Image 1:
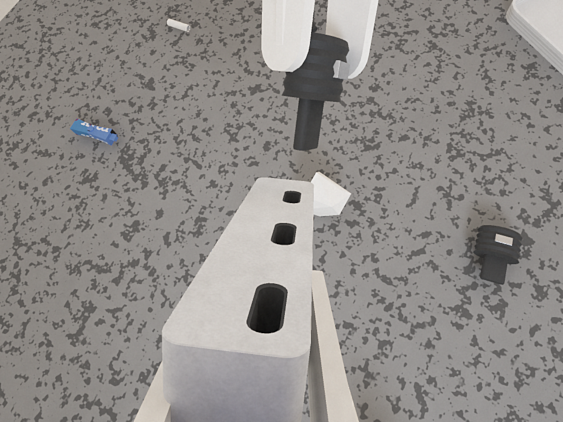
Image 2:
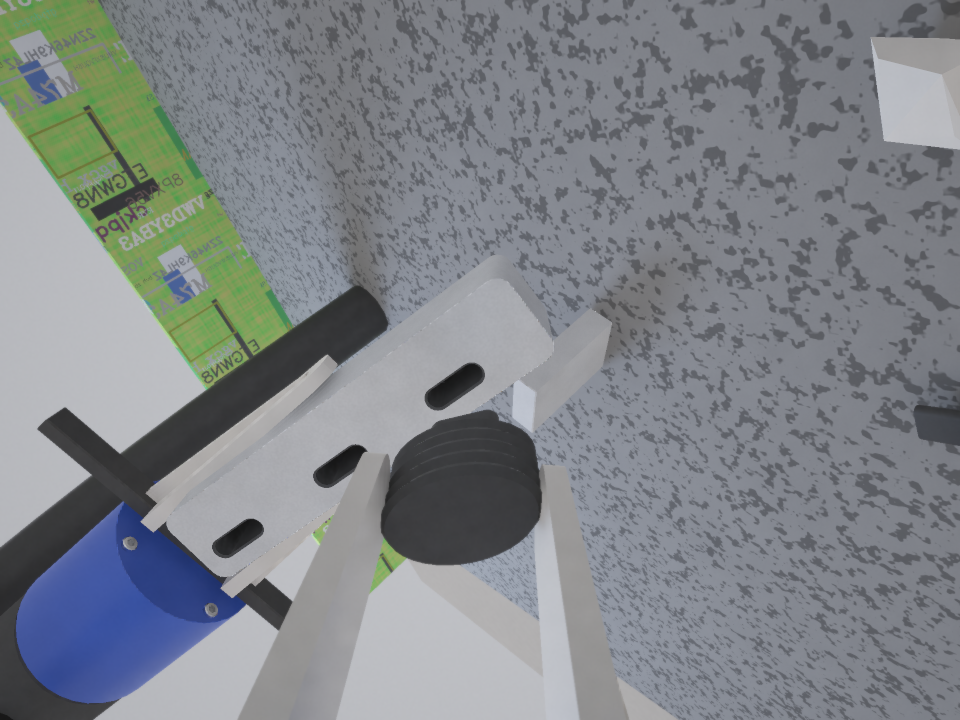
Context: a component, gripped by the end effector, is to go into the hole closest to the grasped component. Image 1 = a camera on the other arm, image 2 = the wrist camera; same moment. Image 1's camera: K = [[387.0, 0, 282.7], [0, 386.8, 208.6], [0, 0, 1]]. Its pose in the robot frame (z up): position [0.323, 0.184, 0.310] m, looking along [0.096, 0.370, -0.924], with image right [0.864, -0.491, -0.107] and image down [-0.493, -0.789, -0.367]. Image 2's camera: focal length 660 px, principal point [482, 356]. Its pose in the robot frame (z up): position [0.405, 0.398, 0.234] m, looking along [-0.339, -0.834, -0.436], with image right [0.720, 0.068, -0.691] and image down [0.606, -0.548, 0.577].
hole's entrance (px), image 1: [292, 196]
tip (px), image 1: [305, 148]
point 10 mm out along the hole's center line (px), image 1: [294, 172]
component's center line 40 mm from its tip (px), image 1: [320, 39]
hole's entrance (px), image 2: [454, 386]
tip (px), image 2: [465, 423]
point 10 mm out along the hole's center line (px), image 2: [451, 401]
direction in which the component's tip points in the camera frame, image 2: [-0.01, -0.36, 0.93]
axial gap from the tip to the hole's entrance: 19.7 mm
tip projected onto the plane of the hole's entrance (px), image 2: [468, 392]
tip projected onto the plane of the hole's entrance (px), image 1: [300, 196]
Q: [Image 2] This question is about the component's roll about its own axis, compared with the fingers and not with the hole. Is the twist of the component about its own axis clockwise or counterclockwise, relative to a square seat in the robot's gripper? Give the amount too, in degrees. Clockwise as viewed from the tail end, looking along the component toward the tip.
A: counterclockwise, 18°
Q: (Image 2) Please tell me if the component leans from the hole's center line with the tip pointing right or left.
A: left
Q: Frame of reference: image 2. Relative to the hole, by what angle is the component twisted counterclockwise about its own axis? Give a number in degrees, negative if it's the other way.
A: -23
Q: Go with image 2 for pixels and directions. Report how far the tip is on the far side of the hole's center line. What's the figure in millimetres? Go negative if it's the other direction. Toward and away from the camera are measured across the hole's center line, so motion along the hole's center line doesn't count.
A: 0.9
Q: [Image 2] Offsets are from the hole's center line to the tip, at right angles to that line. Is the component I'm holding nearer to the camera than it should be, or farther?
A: It's farther than it should be.
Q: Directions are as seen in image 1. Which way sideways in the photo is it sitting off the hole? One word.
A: right
